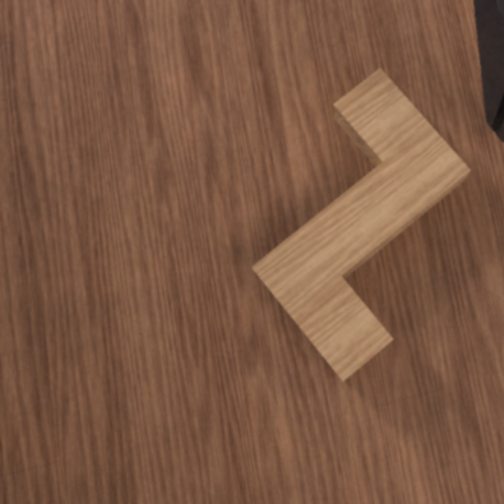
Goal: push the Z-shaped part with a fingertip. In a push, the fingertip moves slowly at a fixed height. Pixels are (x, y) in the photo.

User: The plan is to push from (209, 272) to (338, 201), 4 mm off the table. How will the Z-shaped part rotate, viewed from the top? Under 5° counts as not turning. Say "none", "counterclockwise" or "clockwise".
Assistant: none
